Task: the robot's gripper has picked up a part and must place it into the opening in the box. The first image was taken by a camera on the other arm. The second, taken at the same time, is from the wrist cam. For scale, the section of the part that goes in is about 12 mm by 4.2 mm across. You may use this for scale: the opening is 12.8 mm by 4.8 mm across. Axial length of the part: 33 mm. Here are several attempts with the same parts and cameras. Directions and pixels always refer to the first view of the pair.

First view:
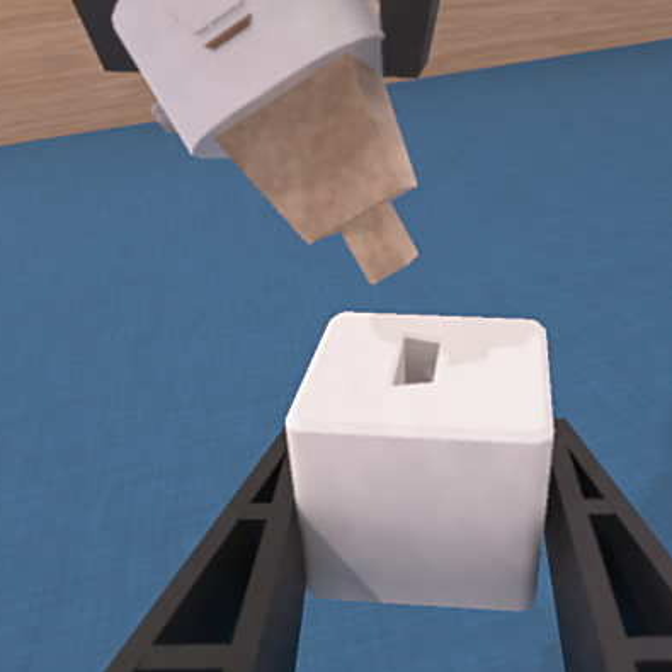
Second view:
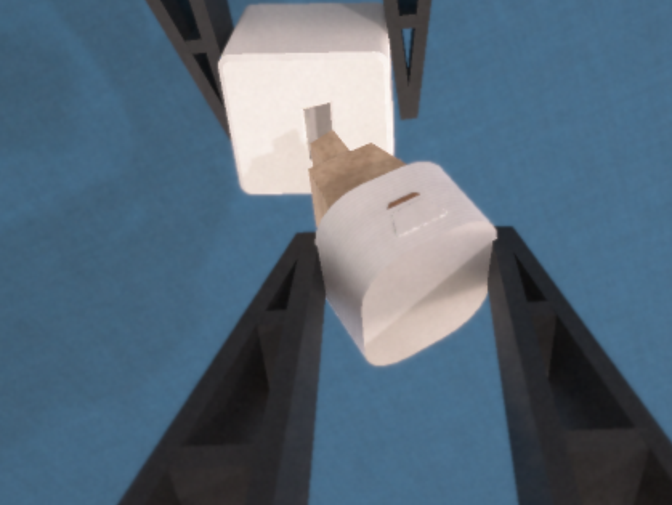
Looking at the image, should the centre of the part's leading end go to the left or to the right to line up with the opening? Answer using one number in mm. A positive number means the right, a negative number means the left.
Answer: 2.1
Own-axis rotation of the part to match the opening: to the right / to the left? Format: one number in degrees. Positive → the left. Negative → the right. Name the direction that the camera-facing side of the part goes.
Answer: 3
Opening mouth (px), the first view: (417, 358)

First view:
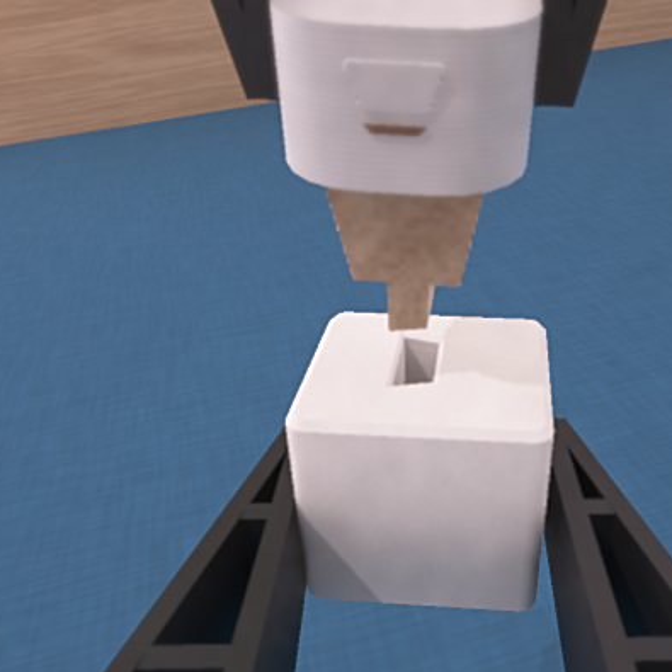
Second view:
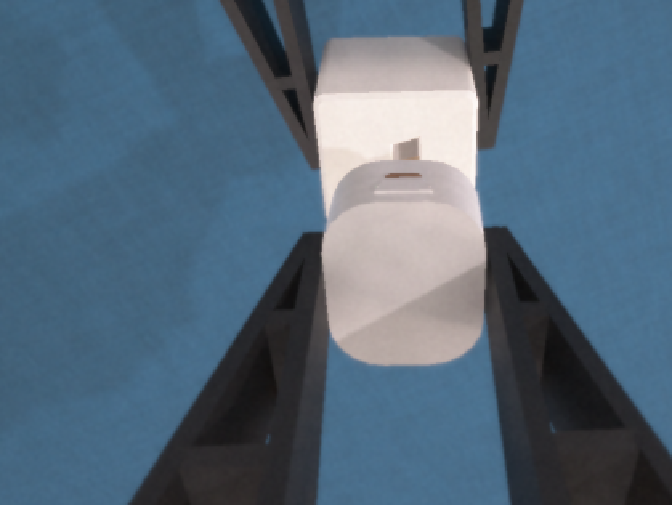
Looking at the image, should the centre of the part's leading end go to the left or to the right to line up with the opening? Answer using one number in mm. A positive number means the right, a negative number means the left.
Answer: 0.4
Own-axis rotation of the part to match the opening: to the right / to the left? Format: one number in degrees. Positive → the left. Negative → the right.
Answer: 0
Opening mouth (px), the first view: (417, 358)

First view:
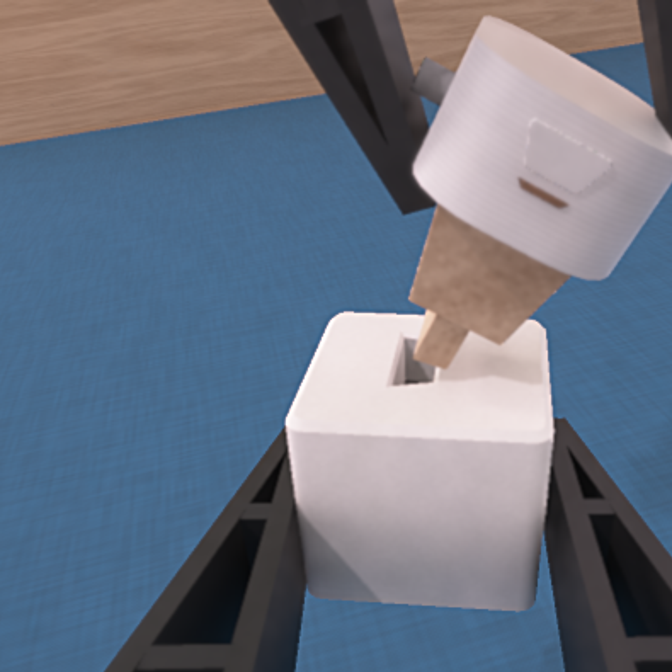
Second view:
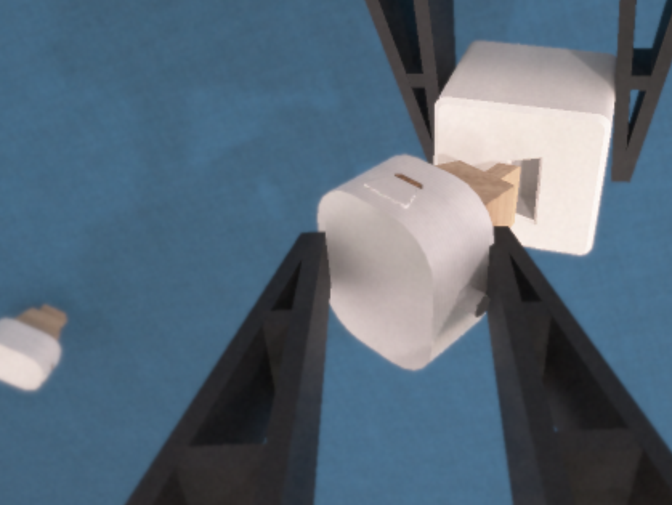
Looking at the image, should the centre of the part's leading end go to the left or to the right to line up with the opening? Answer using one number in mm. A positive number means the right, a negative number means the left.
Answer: -2.0
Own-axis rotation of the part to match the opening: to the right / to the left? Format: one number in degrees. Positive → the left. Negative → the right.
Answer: -2
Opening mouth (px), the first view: (417, 358)

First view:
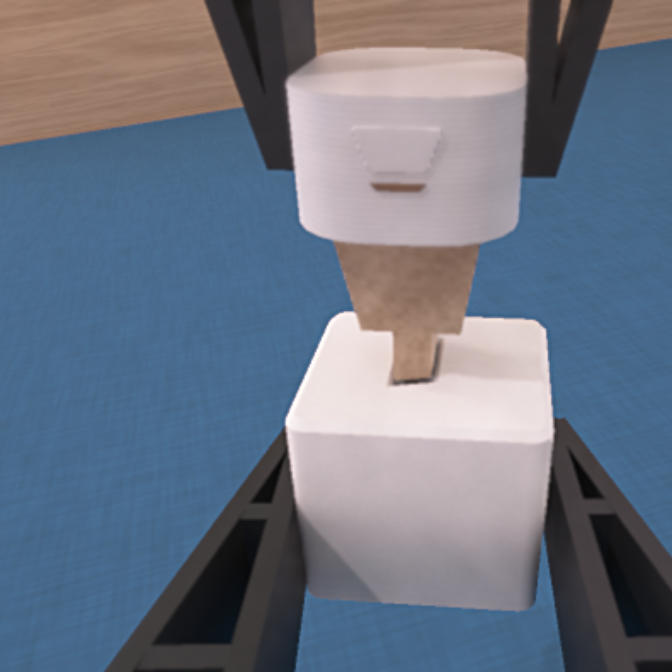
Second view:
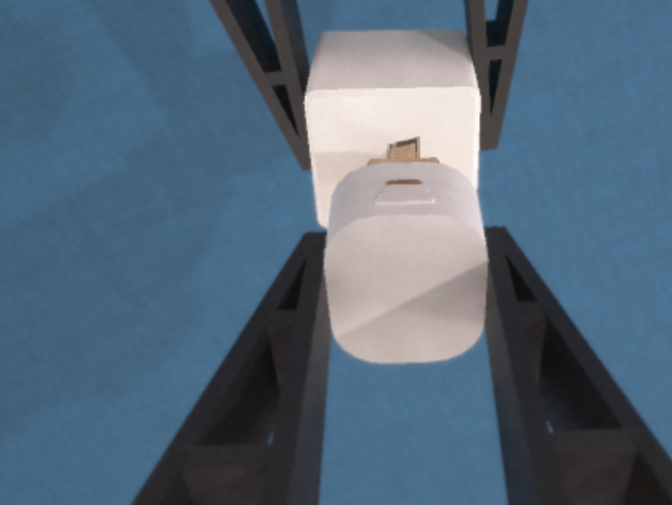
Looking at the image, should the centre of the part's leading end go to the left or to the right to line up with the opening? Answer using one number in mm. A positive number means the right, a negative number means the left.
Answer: 0.0
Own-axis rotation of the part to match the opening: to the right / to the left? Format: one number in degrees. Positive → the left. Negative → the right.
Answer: 0
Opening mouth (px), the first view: (417, 358)

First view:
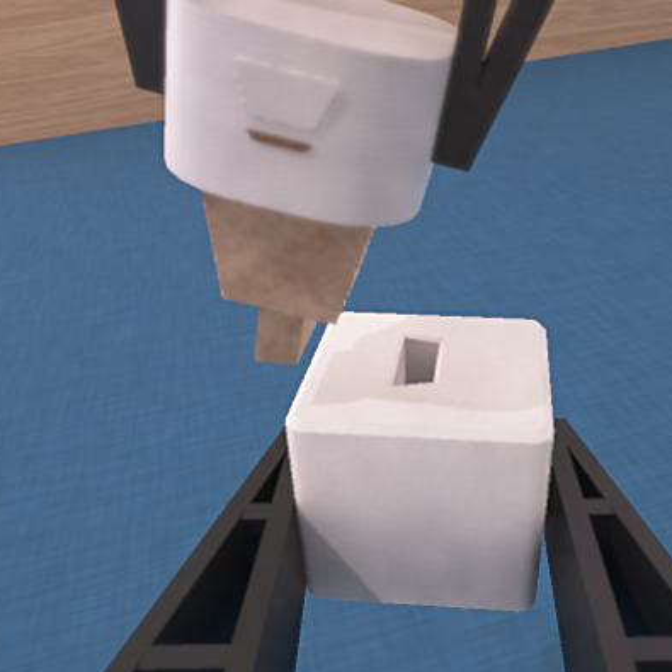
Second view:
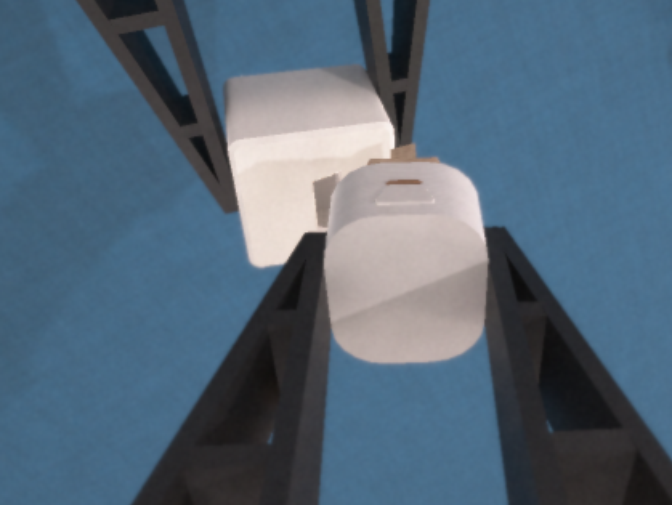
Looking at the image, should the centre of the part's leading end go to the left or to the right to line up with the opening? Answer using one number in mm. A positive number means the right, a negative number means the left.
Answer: 14.6
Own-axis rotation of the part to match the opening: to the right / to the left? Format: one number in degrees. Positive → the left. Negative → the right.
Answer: 0
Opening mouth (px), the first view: (417, 358)
